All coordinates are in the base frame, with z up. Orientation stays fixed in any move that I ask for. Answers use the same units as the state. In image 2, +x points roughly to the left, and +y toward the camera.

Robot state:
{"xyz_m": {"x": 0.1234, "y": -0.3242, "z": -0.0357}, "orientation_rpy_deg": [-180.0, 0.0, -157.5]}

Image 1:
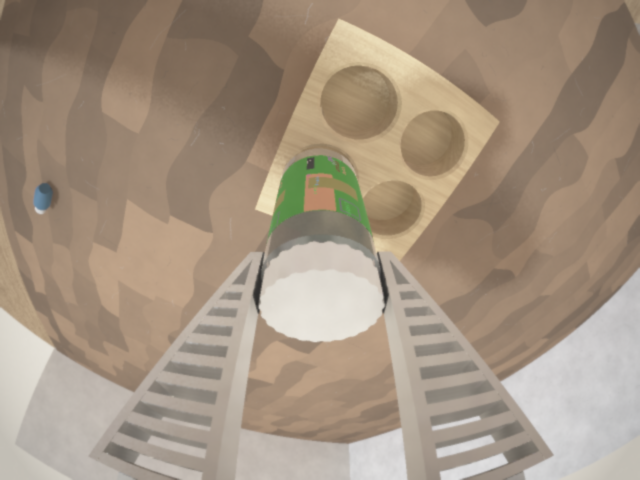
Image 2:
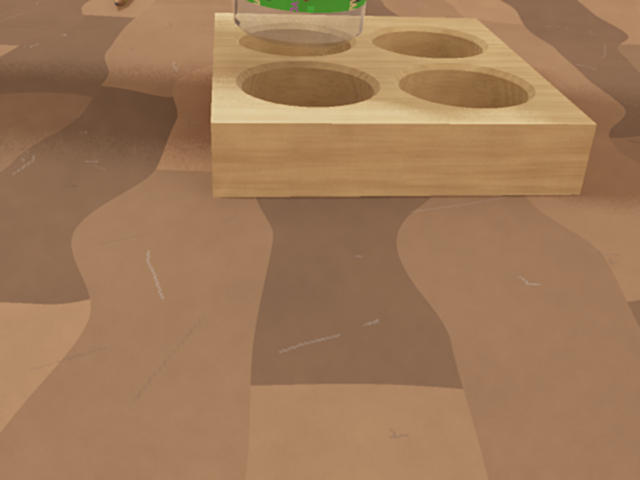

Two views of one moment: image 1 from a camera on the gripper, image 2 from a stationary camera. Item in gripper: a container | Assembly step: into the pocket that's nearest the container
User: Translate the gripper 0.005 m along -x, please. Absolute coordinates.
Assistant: {"x": 0.1184, "y": -0.3242, "z": -0.0357}
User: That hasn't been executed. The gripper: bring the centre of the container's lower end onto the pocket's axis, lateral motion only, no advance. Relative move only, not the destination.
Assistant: {"x": -0.0034, "y": 0.0058, "z": 0.0000}
